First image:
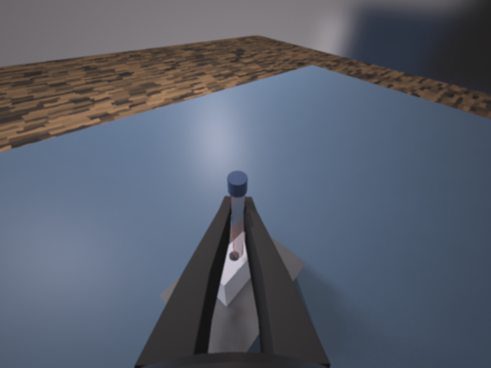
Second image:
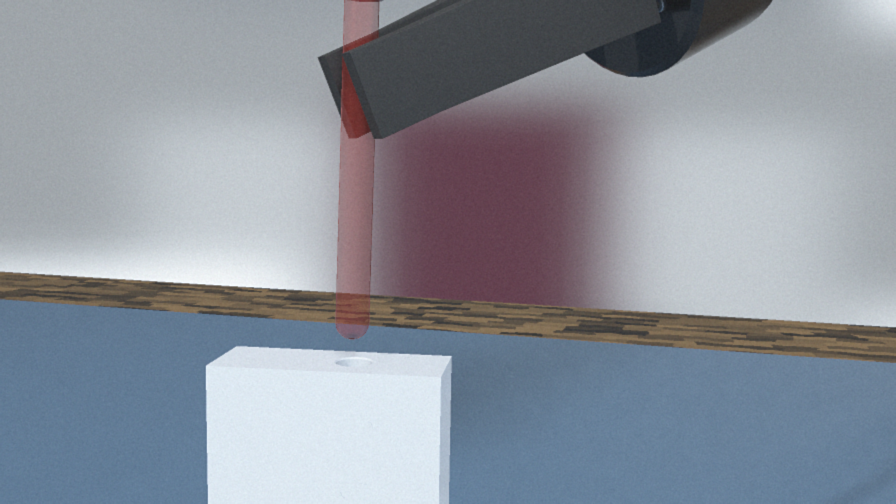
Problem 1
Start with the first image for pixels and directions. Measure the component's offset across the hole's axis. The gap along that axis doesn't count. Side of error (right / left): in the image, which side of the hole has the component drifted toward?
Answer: Right
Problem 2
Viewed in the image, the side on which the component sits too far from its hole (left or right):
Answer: Right
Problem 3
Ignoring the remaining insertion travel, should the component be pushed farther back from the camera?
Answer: Yes.
